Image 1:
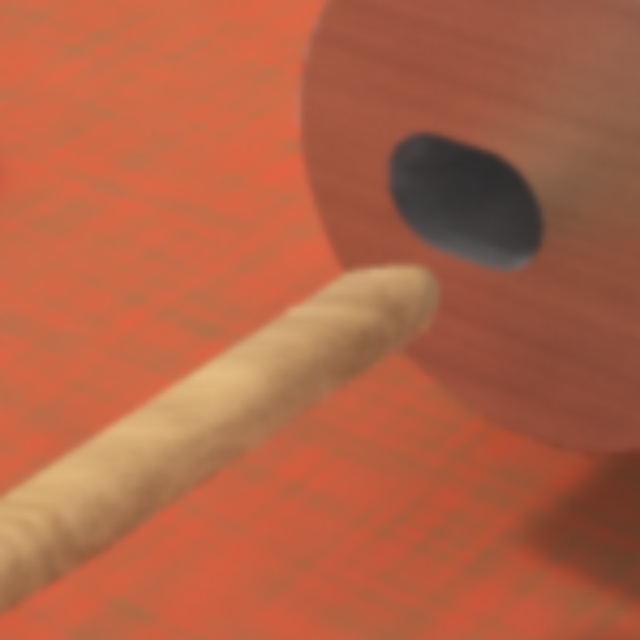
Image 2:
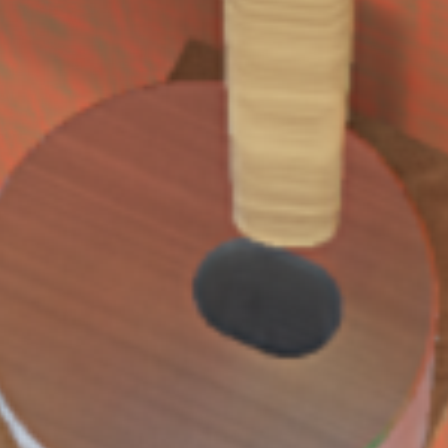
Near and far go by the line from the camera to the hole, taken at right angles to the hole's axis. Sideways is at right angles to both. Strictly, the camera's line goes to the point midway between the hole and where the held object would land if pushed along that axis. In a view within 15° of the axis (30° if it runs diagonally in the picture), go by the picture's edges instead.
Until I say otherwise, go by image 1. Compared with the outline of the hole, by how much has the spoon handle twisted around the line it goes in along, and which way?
Anticlockwise, 22°.
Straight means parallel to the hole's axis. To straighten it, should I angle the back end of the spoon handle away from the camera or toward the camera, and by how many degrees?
Toward the camera, 3 degrees
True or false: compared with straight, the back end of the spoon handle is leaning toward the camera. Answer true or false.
false
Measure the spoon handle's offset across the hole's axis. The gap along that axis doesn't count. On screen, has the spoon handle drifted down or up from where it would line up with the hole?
Down
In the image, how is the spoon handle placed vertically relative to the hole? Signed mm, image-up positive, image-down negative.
-4 mm
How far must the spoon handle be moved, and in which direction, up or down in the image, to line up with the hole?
4 mm up
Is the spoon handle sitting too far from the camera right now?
Yes
